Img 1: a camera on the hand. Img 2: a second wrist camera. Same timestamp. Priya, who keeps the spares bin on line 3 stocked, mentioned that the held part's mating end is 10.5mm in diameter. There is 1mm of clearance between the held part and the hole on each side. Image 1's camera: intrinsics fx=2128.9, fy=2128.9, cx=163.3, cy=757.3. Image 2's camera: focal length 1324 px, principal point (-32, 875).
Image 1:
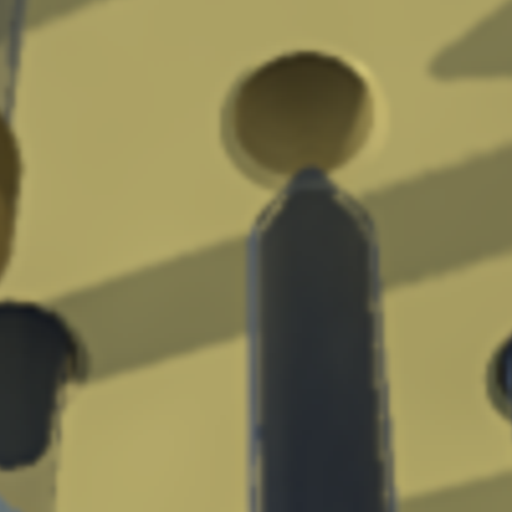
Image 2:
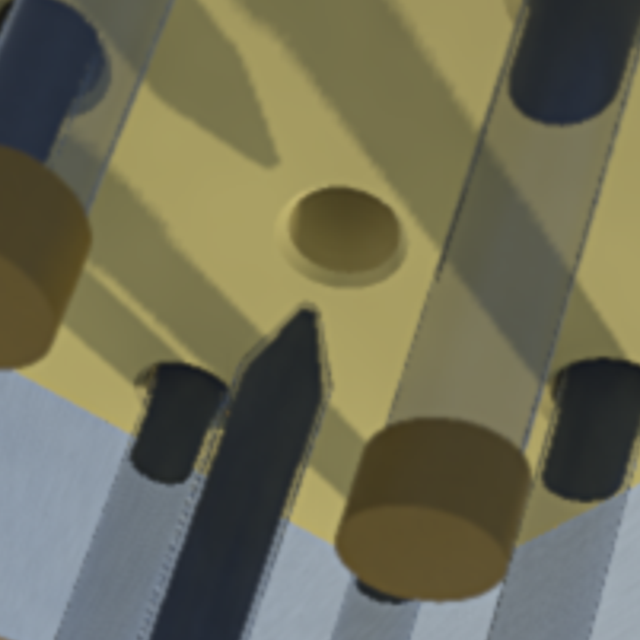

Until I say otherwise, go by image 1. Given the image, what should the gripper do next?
It's lined up and straight, so push it straight in.
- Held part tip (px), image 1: (310, 179)
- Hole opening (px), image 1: (304, 123)
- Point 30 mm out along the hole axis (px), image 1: (311, 331)
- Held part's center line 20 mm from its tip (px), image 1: (315, 322)
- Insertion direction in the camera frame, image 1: [0.02, -0.74, 0.67]
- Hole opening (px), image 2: (340, 239)
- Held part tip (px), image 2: (308, 310)
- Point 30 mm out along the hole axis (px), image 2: (262, 465)
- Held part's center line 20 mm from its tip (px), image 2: (255, 462)
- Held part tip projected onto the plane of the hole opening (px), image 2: (333, 238)
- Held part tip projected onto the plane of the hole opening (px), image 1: (307, 116)
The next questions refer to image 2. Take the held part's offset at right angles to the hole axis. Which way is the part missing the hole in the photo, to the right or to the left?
It's missing it to the left.
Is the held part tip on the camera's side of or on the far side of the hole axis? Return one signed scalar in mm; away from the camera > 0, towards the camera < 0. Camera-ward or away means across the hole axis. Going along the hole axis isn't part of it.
0.0
